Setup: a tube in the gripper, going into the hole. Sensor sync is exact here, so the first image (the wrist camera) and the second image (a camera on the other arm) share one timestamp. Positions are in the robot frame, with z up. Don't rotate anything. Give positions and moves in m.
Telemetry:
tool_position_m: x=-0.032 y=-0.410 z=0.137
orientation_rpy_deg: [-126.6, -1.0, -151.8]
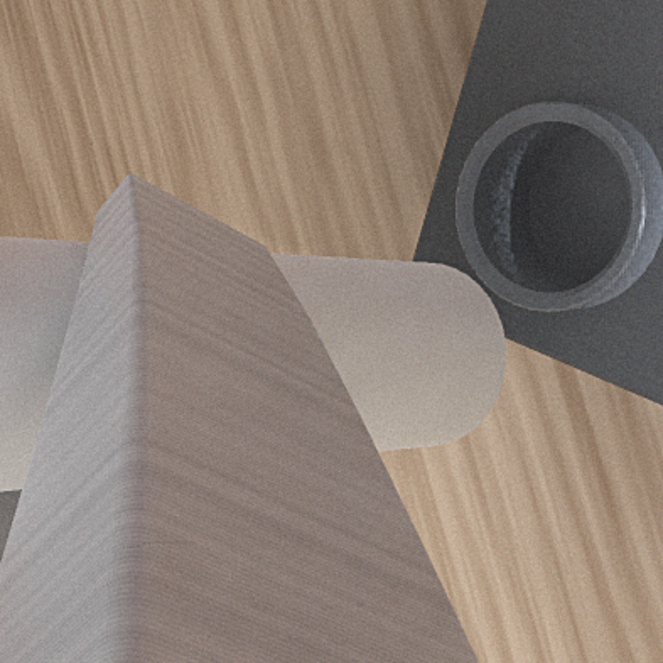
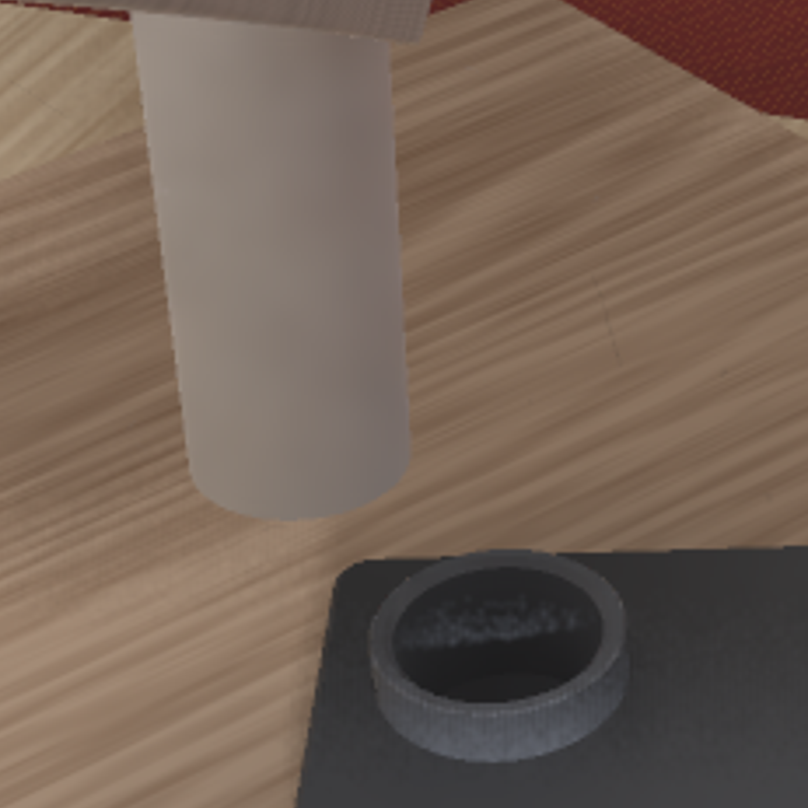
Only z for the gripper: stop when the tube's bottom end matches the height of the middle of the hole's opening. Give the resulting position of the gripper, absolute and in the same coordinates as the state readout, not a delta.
x=-0.032 y=-0.410 z=0.109

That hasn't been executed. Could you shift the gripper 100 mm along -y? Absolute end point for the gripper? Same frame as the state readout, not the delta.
x=-0.032 y=-0.510 z=0.137

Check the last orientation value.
[-126.6, -1.0, -151.8]
